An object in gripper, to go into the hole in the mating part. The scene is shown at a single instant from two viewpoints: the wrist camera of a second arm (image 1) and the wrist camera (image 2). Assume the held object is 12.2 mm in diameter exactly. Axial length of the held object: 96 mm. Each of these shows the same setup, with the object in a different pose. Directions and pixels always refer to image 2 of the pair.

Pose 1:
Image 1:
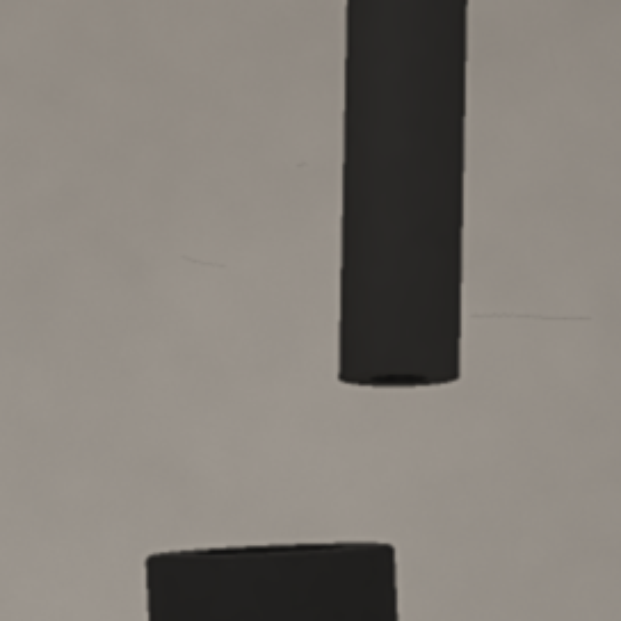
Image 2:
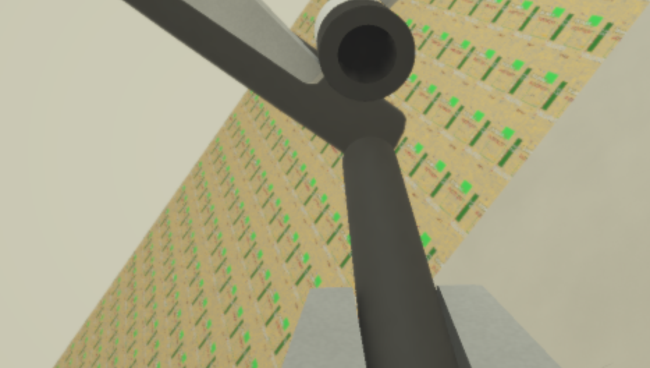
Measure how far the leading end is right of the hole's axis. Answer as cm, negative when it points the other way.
0.0
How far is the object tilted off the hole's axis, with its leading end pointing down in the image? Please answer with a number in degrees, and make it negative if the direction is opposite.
-5
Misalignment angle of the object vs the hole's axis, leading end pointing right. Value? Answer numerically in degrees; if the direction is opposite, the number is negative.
1
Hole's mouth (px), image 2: (367, 54)
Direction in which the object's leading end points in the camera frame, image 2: [0.07, -0.35, 0.93]

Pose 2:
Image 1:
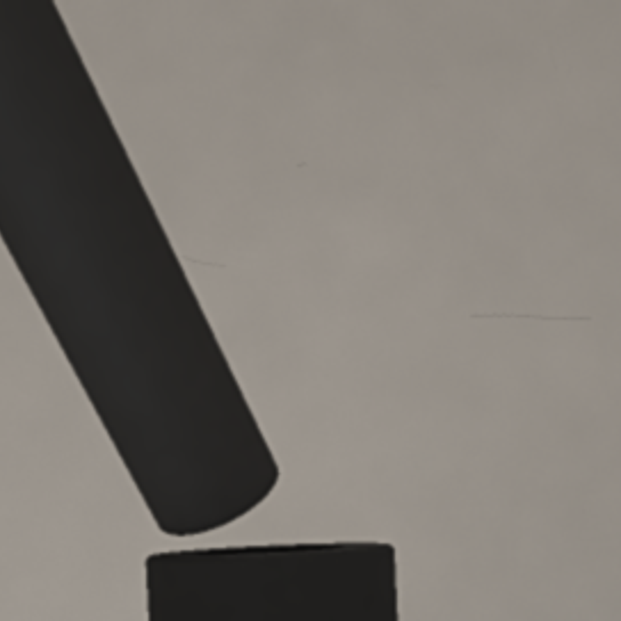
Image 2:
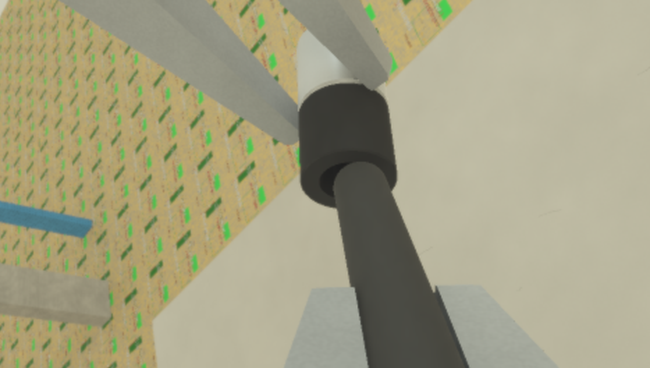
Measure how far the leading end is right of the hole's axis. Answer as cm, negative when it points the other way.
0.3
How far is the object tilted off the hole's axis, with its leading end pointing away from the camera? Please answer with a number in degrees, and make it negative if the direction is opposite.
34
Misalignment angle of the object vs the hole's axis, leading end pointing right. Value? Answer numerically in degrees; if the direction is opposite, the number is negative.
-3
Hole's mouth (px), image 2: (348, 181)
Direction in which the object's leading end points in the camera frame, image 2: [0.04, -0.26, 0.97]

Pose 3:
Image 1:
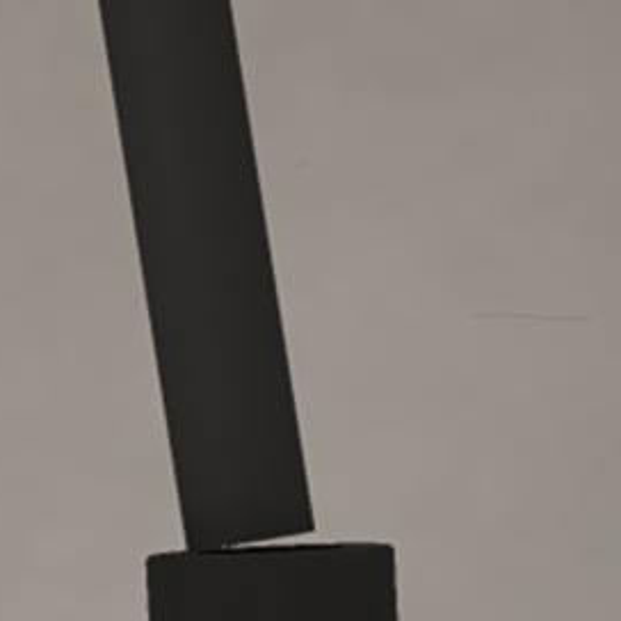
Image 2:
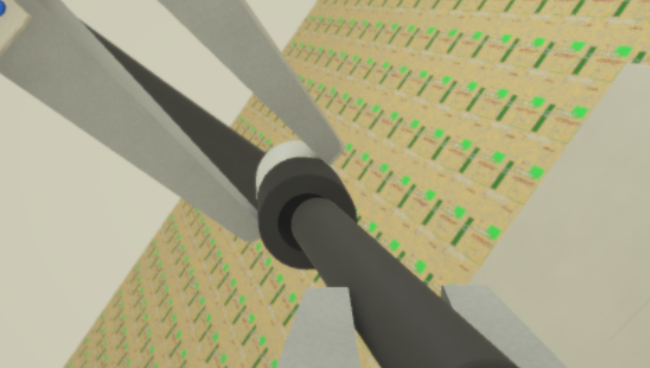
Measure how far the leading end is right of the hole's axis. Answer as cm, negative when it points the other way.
0.2
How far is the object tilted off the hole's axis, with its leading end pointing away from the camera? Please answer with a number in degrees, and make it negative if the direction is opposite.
2
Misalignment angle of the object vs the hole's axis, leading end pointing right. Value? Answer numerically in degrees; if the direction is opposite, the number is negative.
-6
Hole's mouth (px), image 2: (308, 222)
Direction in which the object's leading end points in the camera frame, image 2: [-0.10, -0.11, 0.99]

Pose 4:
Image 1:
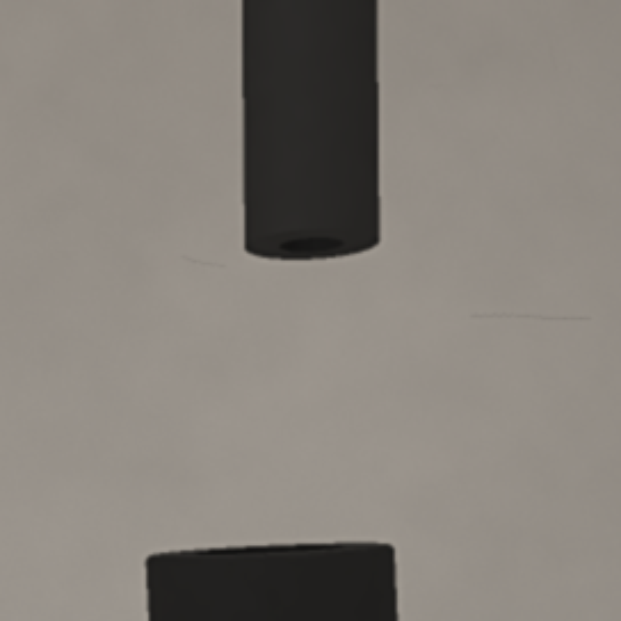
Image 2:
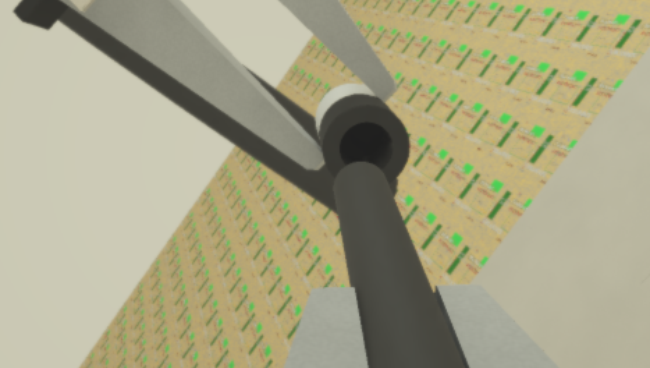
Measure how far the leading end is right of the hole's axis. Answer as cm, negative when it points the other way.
-0.4
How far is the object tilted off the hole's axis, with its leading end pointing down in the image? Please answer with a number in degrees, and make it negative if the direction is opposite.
-3
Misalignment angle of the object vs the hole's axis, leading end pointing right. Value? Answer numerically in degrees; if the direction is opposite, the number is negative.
1
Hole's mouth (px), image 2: (366, 148)
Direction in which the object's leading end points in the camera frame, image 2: [0.04, -0.26, 0.97]
